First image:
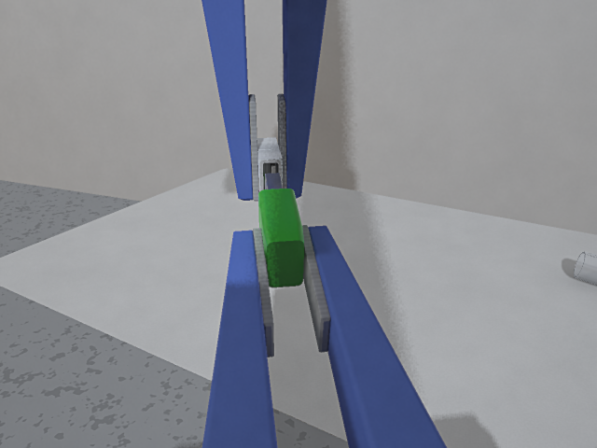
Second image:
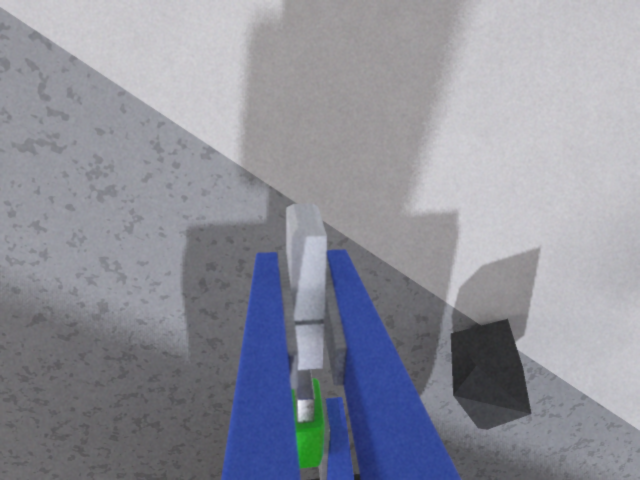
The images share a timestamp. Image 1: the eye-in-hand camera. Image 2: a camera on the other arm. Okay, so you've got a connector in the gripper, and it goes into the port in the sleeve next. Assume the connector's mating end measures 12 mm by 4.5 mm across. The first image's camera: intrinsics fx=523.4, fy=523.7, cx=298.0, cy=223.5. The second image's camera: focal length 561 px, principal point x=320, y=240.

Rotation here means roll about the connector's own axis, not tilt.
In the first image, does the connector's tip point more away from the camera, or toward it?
away

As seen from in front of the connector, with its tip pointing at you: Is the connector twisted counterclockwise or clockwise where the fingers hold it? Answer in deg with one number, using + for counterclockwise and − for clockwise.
0
